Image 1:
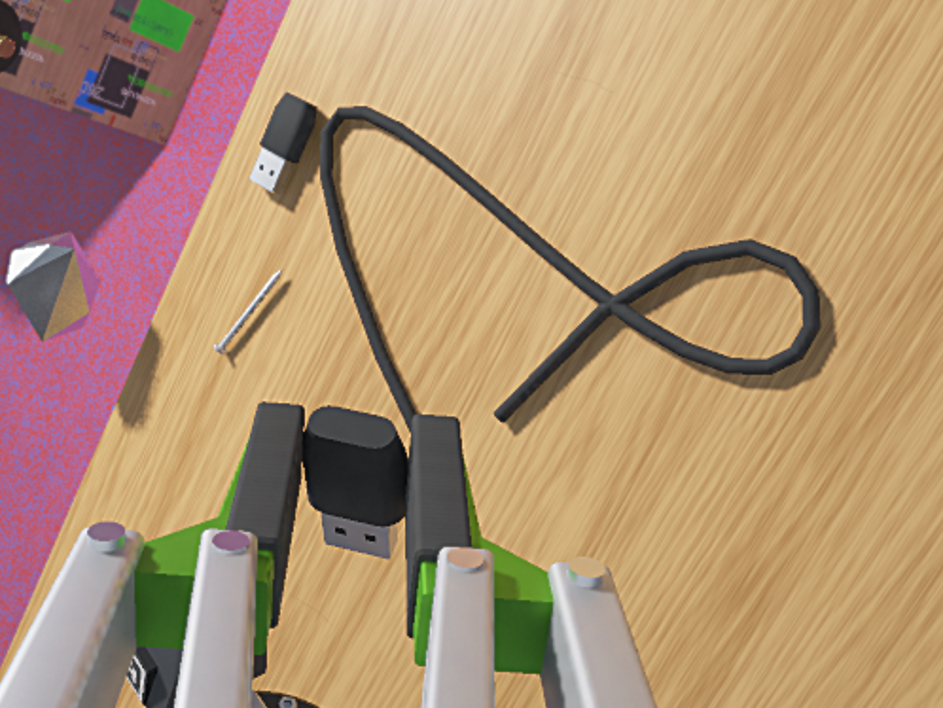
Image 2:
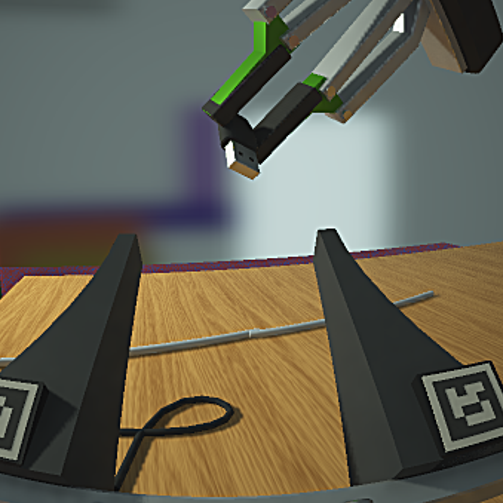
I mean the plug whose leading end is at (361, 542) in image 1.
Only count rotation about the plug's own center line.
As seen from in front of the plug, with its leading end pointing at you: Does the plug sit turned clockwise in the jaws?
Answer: no
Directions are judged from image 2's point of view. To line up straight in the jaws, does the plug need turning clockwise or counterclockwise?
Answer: clockwise
